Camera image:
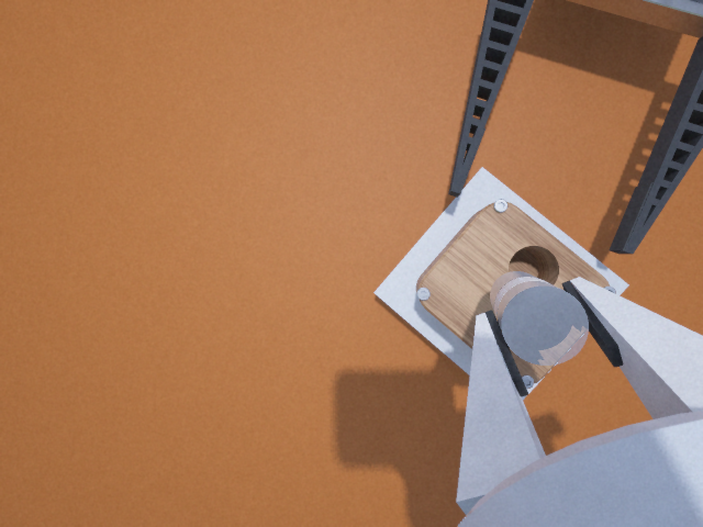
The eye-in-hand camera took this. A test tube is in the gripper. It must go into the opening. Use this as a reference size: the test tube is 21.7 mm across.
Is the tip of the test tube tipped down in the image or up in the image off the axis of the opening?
Up
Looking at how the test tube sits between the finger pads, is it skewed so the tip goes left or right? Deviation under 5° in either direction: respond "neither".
neither
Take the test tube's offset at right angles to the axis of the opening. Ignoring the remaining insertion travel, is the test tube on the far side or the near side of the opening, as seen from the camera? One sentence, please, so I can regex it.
It is on the near side.
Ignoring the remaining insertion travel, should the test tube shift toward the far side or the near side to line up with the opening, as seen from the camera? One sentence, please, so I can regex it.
It should shift toward the far side.
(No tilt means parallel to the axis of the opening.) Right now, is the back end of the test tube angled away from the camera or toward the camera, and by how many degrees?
Toward the camera, 9 degrees
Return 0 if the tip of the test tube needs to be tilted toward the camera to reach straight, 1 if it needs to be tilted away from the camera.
0
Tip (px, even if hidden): (516, 296)
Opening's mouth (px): (533, 270)
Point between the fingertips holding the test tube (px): (529, 304)
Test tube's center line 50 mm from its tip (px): (534, 315)
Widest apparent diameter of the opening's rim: 51 px
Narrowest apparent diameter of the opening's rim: 48 px
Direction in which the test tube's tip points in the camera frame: [0.27, -0.04, 0.96]
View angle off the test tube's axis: 9°
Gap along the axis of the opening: 33.7 mm
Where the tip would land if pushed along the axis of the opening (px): (498, 290)
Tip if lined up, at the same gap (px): (559, 271)
